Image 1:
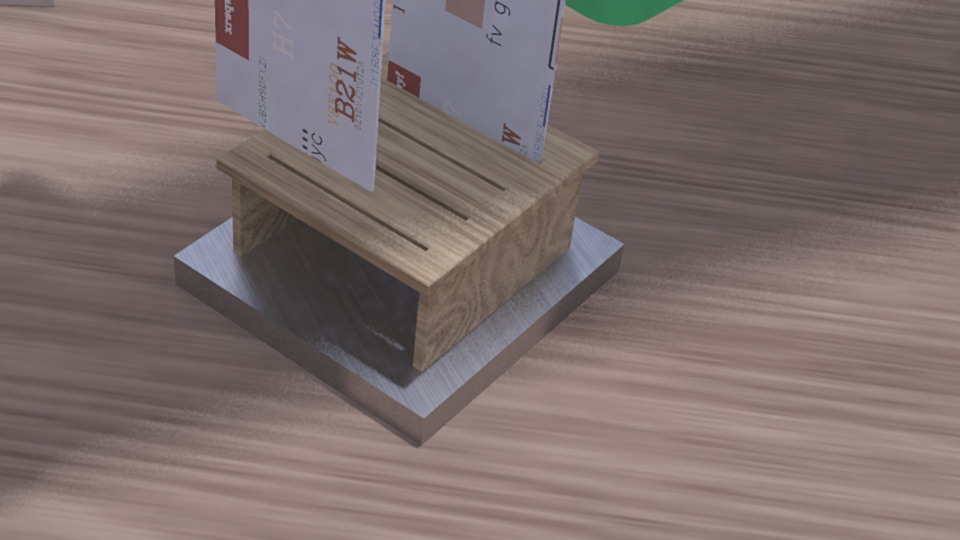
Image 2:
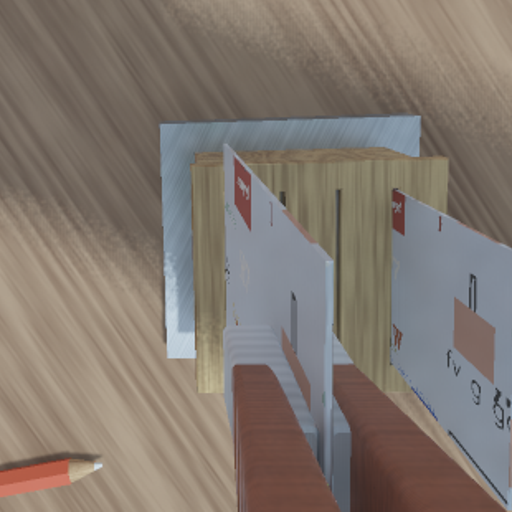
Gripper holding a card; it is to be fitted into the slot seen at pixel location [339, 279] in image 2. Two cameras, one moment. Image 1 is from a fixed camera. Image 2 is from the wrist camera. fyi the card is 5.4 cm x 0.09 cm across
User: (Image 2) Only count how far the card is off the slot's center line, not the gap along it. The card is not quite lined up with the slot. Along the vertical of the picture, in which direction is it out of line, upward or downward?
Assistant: Upward

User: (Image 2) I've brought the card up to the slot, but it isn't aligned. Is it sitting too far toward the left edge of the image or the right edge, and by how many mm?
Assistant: The left edge, 35 mm
